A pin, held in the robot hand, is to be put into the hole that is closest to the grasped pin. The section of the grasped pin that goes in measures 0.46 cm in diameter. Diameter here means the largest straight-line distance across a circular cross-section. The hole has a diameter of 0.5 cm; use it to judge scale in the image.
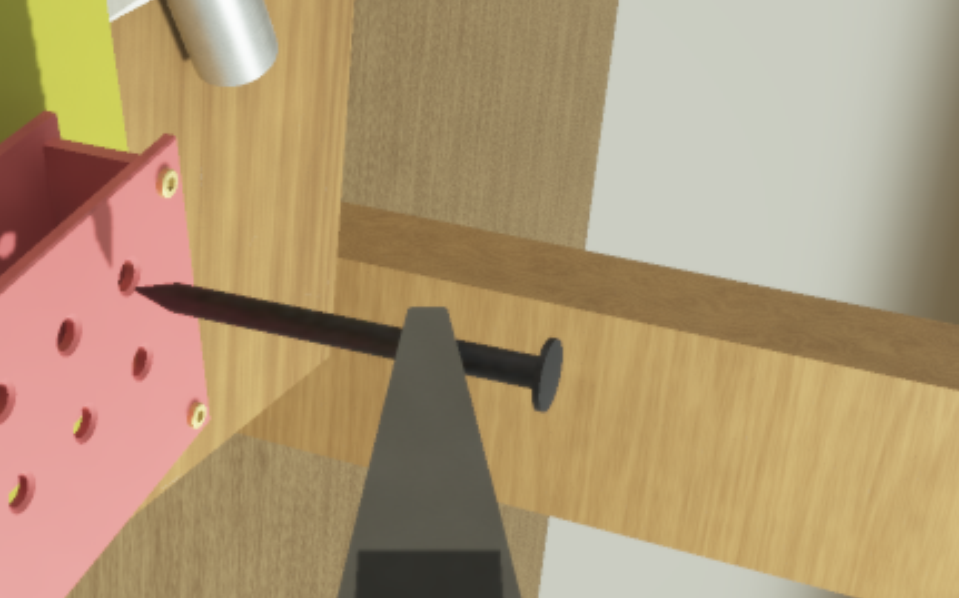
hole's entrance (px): [129, 276]
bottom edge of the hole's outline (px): [126, 292]
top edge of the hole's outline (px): [133, 261]
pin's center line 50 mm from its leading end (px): [441, 352]
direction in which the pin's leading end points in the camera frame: [-0.92, -0.18, 0.36]
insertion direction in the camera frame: [-0.92, -0.21, 0.33]
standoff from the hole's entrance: 4 mm
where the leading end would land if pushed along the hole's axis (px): [114, 284]

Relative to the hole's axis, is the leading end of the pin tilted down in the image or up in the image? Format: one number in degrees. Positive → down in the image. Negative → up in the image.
+1

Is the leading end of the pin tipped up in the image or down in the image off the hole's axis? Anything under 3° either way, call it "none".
none

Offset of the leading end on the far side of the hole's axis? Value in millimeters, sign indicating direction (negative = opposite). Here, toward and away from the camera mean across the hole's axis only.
-4

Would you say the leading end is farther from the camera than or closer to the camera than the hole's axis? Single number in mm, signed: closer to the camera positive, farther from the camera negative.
+4

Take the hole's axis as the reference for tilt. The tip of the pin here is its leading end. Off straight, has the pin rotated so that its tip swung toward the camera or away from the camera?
Away from the camera

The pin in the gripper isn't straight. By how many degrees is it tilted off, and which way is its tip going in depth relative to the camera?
2°, tip away from the camera
